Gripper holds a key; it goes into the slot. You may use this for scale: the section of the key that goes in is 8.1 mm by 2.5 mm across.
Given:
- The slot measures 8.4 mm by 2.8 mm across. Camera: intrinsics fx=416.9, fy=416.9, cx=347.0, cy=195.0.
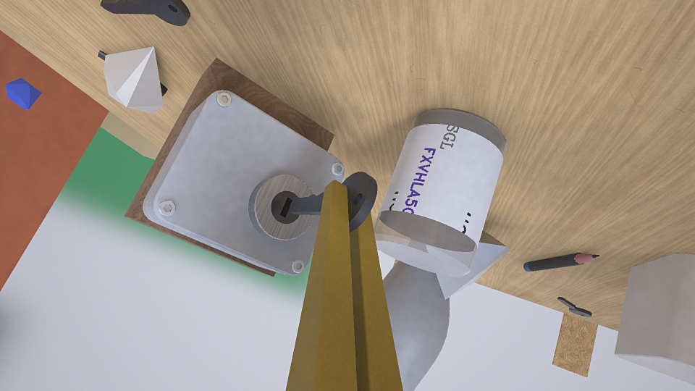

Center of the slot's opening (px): x=286, y=207
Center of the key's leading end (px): x=293, y=204
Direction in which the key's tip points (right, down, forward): [-0.53, 0.04, 0.85]
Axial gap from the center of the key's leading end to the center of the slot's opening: 9 mm
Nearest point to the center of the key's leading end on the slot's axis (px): x=295, y=207
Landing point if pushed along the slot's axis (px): x=284, y=204

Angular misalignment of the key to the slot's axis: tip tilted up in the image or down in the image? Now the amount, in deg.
0.0°

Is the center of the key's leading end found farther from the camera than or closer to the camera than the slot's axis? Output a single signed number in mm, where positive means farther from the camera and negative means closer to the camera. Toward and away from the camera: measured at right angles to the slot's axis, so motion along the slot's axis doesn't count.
-1
